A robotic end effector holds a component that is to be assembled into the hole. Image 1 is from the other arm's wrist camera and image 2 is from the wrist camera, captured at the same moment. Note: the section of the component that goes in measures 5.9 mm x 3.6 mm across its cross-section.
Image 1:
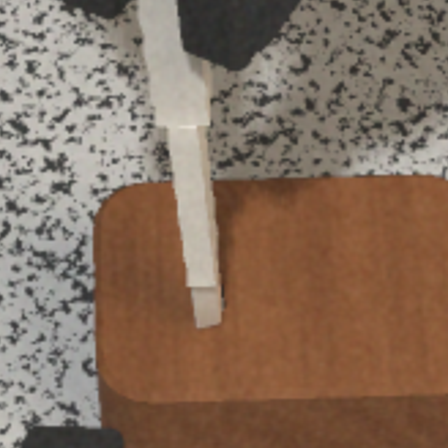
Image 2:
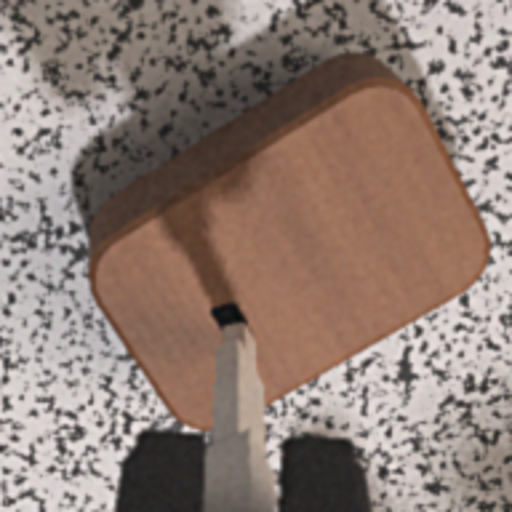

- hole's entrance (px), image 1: (209, 297)
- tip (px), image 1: (209, 311)
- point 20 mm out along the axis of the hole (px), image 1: (211, 215)
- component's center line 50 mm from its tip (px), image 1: (179, 69)
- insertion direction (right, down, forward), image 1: [0.00, 0.42, 0.91]
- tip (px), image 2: (240, 338)
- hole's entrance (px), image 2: (230, 319)
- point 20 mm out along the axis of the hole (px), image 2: (242, 367)
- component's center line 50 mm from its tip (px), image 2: (239, 483)
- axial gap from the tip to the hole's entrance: 1.0 mm
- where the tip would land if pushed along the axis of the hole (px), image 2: (239, 336)
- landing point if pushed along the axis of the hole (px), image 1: (209, 315)
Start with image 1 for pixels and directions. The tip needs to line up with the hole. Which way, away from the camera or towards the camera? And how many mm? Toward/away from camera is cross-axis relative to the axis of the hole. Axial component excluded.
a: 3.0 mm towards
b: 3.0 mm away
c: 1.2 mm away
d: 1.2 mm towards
b
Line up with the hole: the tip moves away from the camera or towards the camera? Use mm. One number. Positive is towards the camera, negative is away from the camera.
-3.0
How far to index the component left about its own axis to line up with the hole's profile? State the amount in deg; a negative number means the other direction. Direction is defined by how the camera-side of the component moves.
-4
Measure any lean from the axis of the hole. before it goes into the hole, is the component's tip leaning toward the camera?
yes
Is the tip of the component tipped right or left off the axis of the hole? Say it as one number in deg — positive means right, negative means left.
5
